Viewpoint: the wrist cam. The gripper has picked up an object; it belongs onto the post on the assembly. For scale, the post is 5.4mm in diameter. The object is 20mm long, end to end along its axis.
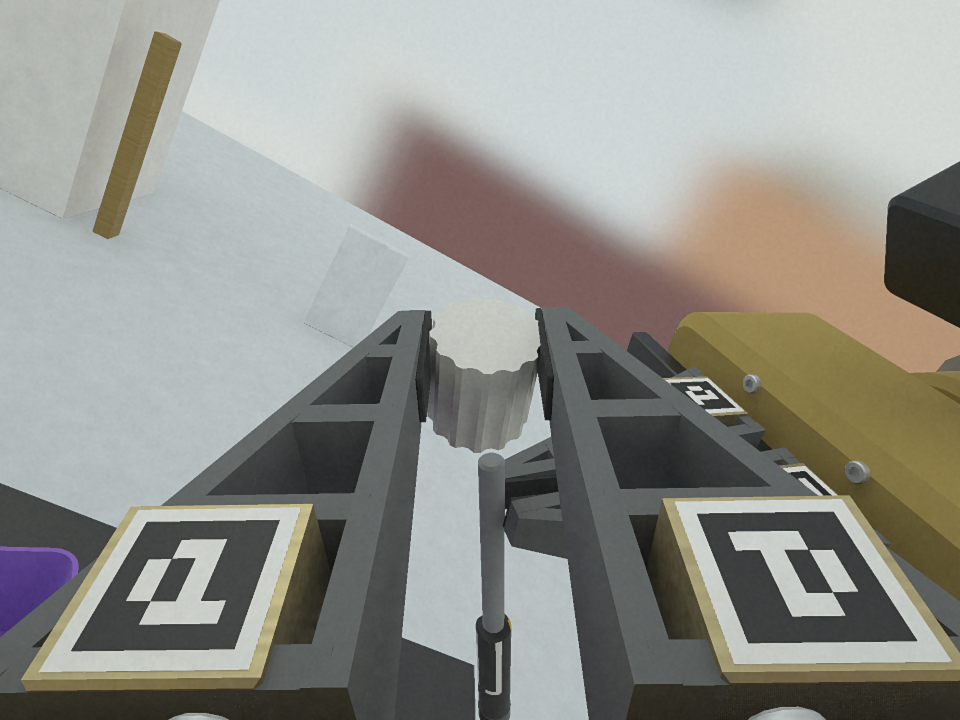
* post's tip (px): (491, 459)
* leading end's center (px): (477, 412)
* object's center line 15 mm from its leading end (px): (484, 353)
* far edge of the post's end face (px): (491, 452)
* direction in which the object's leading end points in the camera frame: [-0.08, 0.70, 0.71]
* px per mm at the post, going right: 5.1
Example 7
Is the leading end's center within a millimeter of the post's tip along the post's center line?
no
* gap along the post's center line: 13 mm
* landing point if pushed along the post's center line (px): (478, 462)
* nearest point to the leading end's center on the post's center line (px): (490, 409)
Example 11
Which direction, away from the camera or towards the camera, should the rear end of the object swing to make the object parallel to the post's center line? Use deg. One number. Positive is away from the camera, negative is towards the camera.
+11
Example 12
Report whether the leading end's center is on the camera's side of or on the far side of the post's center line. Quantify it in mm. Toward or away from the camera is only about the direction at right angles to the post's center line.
camera's side, 1 mm
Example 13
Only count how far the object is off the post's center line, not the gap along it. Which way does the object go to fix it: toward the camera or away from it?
Away from the camera, 1 mm.
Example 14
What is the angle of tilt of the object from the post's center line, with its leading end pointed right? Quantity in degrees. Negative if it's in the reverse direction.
-6
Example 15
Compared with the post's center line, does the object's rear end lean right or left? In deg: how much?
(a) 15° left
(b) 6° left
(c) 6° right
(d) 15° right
c
